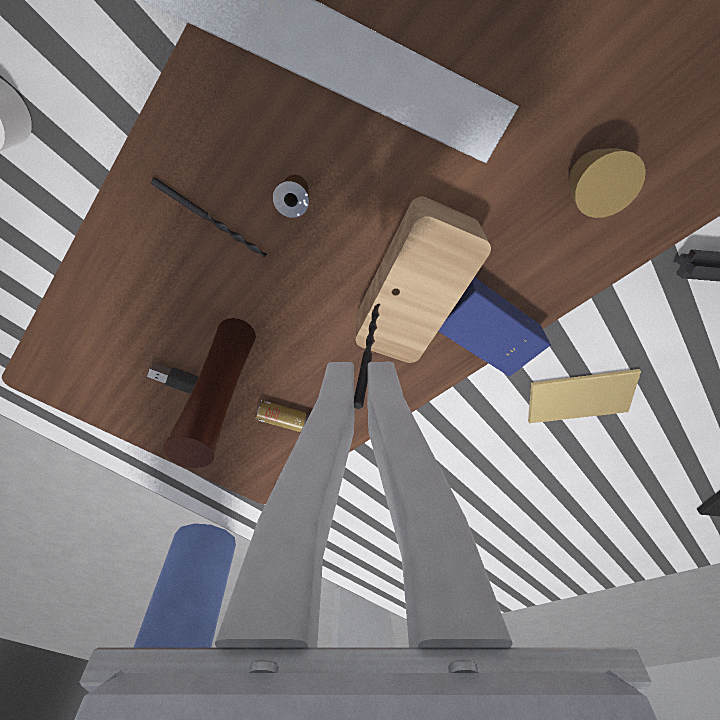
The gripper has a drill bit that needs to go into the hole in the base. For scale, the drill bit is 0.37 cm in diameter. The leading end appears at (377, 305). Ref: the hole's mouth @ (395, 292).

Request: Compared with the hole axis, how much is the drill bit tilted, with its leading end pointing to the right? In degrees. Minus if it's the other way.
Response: 7

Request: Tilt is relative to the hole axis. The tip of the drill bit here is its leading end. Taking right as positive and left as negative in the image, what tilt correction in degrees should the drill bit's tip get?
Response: -7°

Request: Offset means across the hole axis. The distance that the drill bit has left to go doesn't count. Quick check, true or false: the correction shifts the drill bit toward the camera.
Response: False

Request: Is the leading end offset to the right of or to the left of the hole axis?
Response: Left

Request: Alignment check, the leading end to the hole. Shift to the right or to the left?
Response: Right
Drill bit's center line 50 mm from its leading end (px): (362, 382)
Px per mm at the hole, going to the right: 2.0
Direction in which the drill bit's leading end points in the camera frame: [0.15, -0.65, 0.75]
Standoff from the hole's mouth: 20.9 mm
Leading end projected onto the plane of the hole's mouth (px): (376, 282)
